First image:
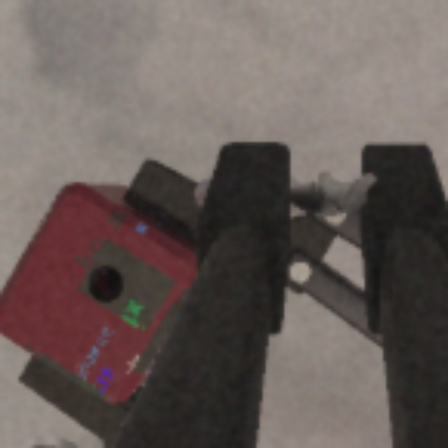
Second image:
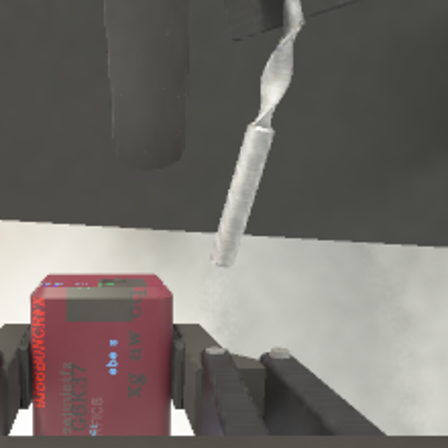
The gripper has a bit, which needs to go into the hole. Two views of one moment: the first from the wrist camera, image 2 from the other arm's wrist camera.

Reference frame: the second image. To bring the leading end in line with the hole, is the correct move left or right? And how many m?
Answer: left, 0.029 m

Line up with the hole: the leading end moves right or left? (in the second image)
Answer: left

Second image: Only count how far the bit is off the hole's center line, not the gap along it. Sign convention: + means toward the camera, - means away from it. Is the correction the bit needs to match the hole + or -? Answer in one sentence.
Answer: The correction is -.

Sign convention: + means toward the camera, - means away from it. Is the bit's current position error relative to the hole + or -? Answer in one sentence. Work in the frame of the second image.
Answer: The error is +.

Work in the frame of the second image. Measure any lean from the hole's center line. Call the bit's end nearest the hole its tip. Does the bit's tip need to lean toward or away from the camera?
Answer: It needs to lean toward the camera.

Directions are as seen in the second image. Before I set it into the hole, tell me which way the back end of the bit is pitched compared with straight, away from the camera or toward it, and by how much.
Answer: Toward the camera by 16.2°

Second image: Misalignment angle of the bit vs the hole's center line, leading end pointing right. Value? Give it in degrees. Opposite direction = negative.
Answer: -12.1

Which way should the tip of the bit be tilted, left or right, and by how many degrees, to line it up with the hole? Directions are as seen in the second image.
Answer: Right, 12.1 degrees

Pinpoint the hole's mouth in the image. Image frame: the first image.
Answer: (105, 283)

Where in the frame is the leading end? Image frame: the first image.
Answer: (209, 193)

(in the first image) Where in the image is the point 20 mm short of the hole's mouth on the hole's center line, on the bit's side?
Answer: (83, 292)

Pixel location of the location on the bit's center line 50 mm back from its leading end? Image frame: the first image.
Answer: (285, 193)

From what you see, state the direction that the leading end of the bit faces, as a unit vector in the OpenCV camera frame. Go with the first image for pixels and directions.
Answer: [-0.32, -0.01, 0.95]

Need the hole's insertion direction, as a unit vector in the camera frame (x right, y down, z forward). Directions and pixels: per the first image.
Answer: [0.02, -0.01, 1.00]

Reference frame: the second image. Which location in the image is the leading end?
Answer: (221, 263)

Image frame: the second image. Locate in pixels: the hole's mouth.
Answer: (114, 280)

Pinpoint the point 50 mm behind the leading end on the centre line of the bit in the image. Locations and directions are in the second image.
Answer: (279, 66)

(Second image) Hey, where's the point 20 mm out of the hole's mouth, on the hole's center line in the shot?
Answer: (114, 209)

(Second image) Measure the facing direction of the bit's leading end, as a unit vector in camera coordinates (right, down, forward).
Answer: [-0.18, 0.88, 0.45]

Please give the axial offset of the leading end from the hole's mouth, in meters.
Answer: 0.006 m

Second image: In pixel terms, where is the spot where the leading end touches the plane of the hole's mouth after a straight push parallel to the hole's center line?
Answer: (220, 285)

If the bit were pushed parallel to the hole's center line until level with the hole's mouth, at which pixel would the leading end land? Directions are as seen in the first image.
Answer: (213, 193)

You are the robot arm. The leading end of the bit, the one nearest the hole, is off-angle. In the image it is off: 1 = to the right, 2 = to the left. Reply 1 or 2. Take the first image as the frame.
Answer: 2

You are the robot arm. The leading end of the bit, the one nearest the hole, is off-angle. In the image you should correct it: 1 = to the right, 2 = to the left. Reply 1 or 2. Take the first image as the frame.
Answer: 1
